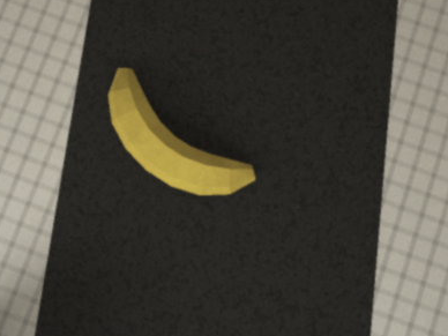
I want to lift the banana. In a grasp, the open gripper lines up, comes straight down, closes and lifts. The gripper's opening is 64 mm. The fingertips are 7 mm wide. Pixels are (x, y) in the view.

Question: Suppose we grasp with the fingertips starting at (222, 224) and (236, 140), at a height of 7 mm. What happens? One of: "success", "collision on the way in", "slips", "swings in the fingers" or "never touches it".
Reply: success
